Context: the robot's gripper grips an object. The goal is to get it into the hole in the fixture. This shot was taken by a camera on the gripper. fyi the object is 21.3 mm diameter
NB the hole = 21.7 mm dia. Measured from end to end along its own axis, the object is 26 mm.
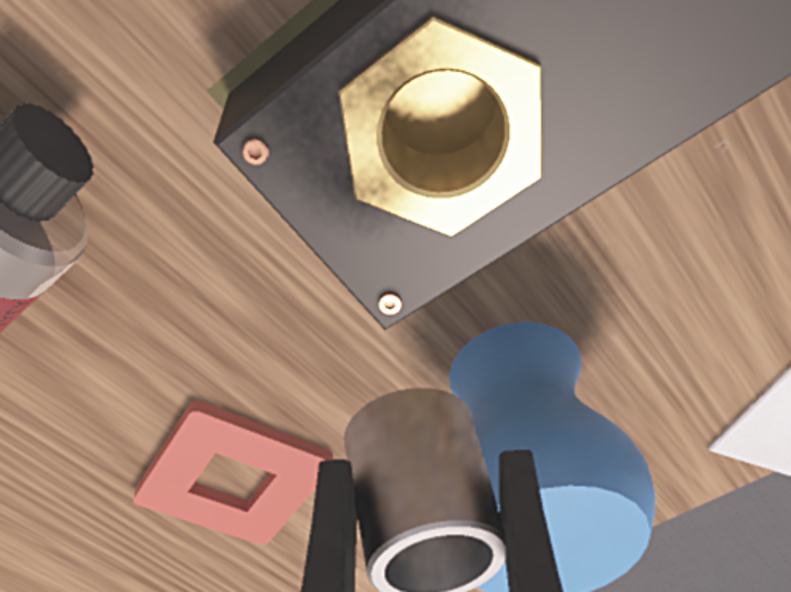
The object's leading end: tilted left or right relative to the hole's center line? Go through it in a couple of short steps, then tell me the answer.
Leading end at (408, 432)
20 mm back along its center line: (431, 533)
If it were straight, that would be at (409, 521)
The difference has a component of 20.6 px right
At about 6.71 px/mm, that's 20.6 / 6.71 = 3.1 mm
Its tail end leans asin(3.1 / 20) = 9° that way, so its leading end points left
Final answer: left
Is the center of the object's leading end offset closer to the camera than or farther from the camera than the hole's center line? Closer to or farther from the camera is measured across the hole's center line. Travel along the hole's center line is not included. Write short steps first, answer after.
Leading end at (408, 432), hole at (443, 137)
Gap along the axis ≈ 43.7 mm
Pushed straight in, it lands at (405, 286)
Its miss has a component of 145.5 px farther from the camera
Scale that way ≈ 4.92 px/mm
Offset = 145.5 / 4.92 = 29.6 mm
Final answer: farther
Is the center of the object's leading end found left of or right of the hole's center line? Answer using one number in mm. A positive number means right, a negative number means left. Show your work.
Leading end at (408, 432), hole at (443, 137)
Gap along the axis ≈ 43.7 mm
Pushed straight in, it lands at (405, 286)
Its miss has a component of 45.1 px left
Scale that way ≈ 5.4 px/mm
Offset = 45.1 / 5.4 = 8.4 mm
Final answer: -8.4
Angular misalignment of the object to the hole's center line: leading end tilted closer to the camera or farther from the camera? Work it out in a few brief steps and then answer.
If it were straight, the object would be seen about 41° from end-on
It's seen about 51° from end-on
Its tail end leans 51 - 41 = 10° farther from the camera, so its leading end points closer to the camera
Final answer: closer
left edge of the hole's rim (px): (381, 141)
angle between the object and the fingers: 13°
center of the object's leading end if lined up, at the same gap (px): (455, 271)
